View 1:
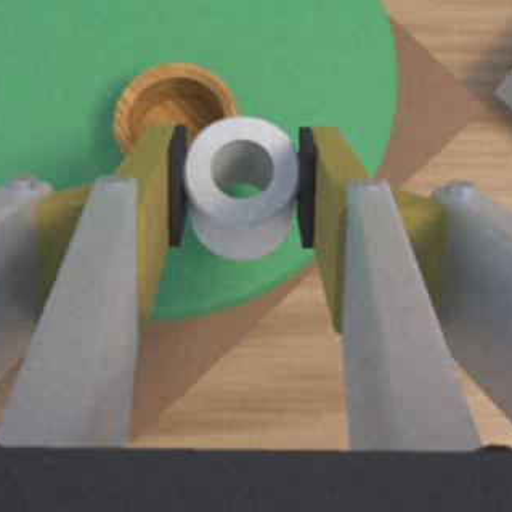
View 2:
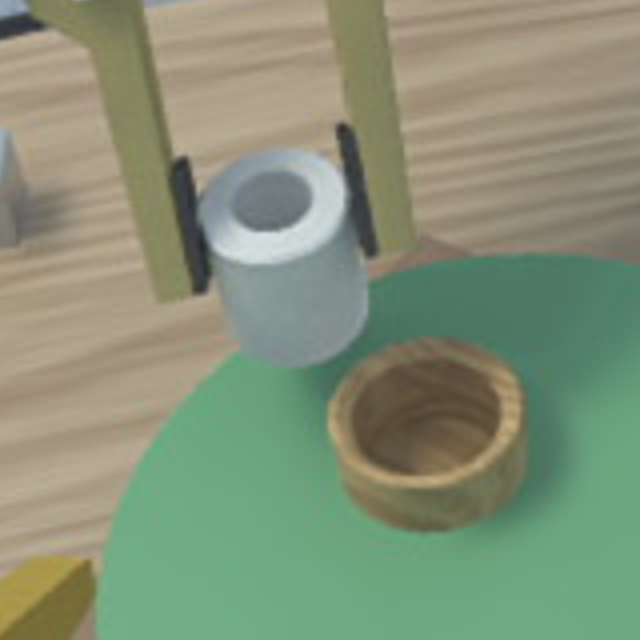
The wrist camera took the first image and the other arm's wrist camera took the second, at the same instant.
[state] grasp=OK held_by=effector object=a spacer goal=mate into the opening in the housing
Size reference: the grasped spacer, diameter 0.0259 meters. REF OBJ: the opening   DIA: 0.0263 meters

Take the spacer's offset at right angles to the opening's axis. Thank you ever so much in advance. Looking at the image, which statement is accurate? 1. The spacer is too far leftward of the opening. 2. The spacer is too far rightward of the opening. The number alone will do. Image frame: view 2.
1
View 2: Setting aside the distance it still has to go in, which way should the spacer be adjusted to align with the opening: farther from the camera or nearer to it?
Nearer
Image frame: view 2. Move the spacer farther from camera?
No
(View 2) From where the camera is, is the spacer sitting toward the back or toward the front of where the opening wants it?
back
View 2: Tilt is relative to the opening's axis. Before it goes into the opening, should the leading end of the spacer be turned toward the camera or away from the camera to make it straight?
toward
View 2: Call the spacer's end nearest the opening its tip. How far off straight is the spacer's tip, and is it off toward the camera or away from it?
5.6°, away from the camera
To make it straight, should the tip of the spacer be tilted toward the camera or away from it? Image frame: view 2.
The tip should be tilted 5.6° toward the camera.
